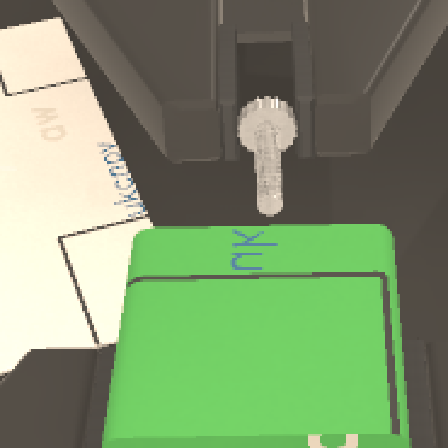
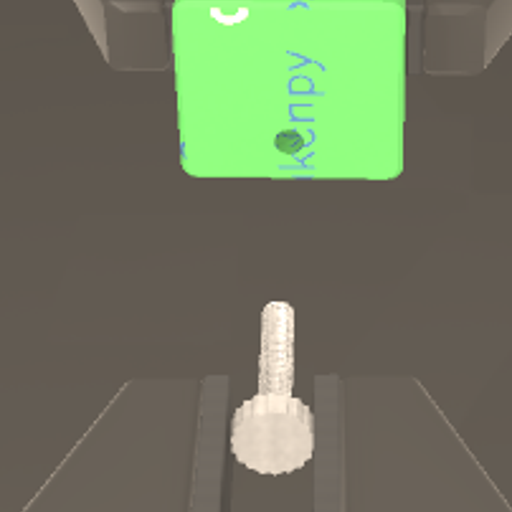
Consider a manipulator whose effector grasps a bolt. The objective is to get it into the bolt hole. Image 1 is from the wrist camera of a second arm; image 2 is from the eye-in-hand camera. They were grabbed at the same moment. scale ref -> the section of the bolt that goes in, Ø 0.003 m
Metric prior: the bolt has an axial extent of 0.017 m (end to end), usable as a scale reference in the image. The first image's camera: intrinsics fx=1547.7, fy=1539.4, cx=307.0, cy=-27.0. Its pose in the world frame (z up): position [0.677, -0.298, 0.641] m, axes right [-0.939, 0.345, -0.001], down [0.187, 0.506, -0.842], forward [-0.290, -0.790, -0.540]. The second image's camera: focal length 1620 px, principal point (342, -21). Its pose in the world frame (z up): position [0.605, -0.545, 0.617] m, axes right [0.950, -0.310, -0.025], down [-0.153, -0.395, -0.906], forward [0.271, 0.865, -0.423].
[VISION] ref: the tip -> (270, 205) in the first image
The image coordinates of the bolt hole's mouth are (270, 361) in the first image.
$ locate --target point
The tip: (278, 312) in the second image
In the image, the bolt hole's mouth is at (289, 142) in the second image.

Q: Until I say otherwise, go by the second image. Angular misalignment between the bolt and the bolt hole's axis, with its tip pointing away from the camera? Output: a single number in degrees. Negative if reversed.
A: +1
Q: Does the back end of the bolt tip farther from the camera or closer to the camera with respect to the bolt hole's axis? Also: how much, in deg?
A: Closer, 1°
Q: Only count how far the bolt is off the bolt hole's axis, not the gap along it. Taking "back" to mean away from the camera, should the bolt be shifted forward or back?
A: forward
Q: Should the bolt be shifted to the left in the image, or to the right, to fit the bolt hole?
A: It should be shifted to the left.
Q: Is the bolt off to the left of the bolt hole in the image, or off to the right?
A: It's off to the right.
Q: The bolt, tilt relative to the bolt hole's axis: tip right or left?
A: Left
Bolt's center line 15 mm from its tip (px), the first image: (267, 129)
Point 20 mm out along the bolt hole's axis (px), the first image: (273, 233)
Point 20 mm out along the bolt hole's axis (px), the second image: (276, 260)
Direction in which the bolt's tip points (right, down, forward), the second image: [-0.01, -0.48, 0.88]
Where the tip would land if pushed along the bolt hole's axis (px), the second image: (294, 150)
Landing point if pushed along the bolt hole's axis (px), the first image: (265, 369)
